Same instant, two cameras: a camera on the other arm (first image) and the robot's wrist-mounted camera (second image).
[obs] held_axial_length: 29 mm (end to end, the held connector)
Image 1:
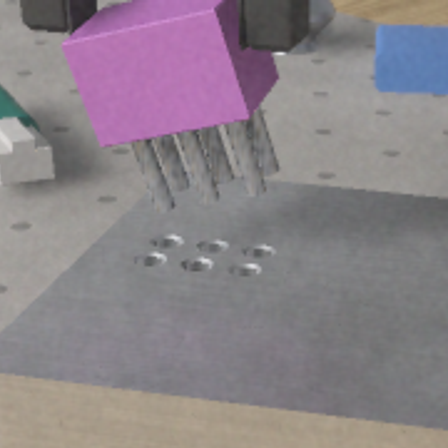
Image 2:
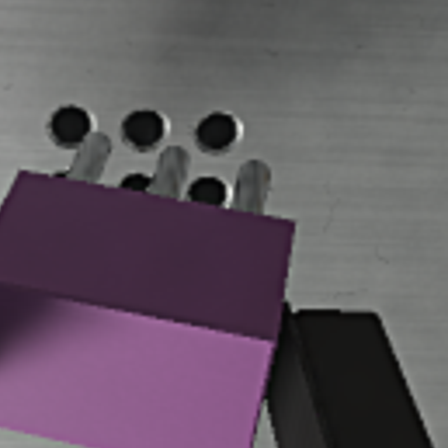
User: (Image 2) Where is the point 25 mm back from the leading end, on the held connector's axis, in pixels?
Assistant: (118, 354)

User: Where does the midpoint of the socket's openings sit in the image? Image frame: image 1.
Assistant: (205, 255)

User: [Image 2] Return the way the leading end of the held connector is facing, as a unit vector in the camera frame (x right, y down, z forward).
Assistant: [0.25, -0.59, 0.76]

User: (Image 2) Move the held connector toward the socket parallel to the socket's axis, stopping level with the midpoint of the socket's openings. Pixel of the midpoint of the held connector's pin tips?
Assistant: (161, 143)

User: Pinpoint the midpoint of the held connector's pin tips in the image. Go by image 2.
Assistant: (171, 191)

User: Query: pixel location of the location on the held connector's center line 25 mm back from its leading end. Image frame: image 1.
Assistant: (163, 33)

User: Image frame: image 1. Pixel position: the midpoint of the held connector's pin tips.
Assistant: (218, 190)

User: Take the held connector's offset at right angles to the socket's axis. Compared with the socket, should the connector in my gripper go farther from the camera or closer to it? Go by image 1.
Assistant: It should go closer to the camera.

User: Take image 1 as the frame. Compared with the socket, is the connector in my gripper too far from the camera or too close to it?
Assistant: It's too far from the camera.

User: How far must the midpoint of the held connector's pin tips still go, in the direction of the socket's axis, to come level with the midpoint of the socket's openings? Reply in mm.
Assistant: 10.2 mm

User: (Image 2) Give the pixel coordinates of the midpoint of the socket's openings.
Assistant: (141, 162)

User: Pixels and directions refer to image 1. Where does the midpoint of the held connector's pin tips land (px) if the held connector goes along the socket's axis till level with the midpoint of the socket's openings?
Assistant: (221, 250)
